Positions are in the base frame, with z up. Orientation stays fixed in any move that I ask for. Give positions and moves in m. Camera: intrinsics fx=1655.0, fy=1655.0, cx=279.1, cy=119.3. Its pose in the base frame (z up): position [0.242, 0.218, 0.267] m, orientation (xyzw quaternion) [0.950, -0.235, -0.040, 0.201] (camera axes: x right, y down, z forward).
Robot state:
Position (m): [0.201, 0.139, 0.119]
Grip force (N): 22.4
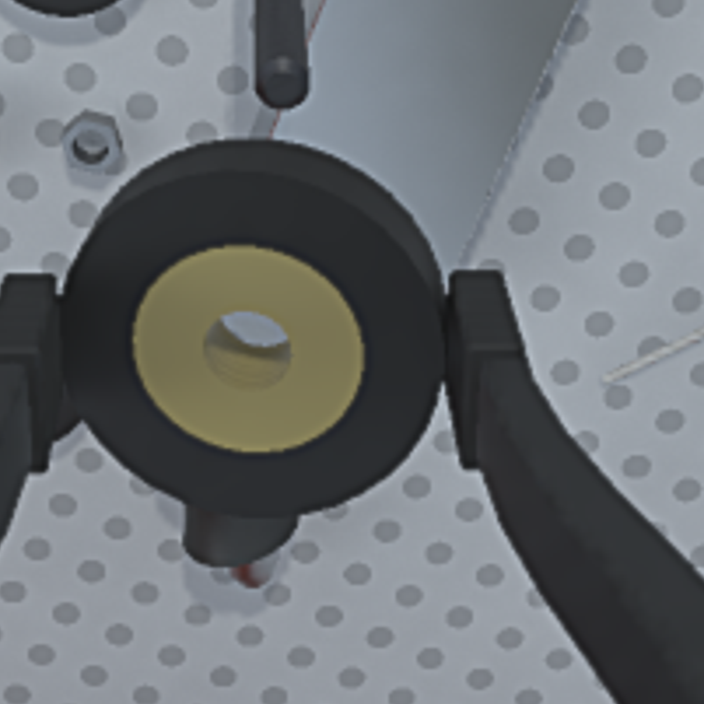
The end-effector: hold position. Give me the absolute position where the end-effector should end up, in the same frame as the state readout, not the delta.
[0.201, 0.139, 0.119]
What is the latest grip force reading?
22.4 N
